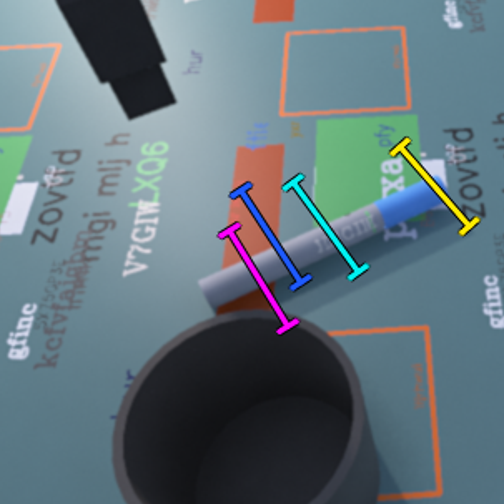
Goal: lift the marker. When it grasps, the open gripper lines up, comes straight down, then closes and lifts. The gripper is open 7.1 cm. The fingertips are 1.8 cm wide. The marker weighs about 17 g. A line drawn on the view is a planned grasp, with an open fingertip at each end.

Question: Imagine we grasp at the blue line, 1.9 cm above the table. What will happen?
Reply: The fingers miss it, and close on air.
